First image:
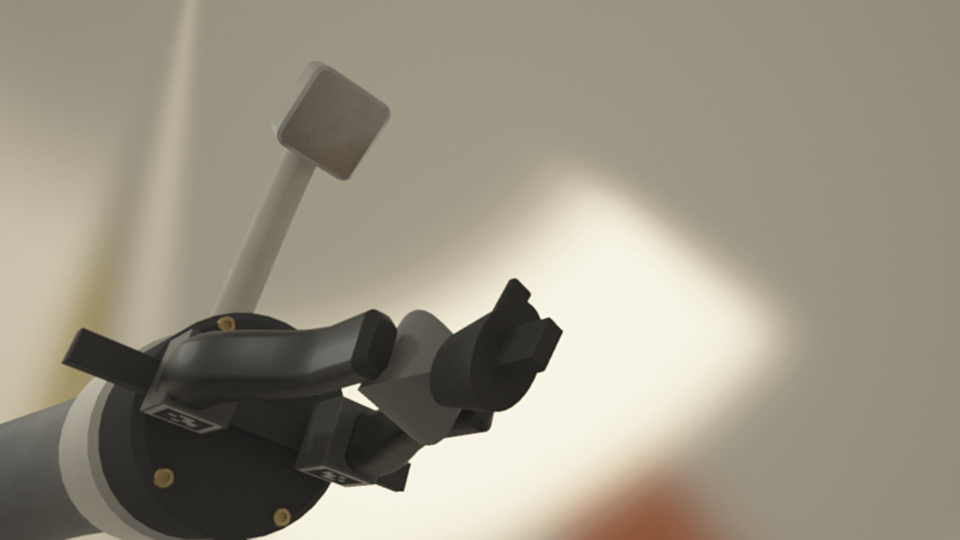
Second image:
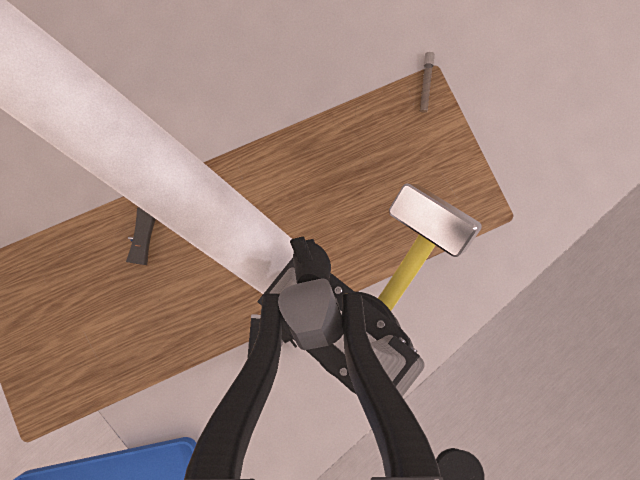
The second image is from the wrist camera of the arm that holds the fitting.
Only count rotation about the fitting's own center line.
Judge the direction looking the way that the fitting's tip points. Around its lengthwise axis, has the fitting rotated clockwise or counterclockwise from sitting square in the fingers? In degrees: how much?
Counterclockwise, 16.4°
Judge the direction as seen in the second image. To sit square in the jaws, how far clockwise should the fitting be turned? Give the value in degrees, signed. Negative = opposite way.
+16.4
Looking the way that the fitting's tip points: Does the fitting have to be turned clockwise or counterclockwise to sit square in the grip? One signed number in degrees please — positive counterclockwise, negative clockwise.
-16.4
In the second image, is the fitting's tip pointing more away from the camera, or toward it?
Away
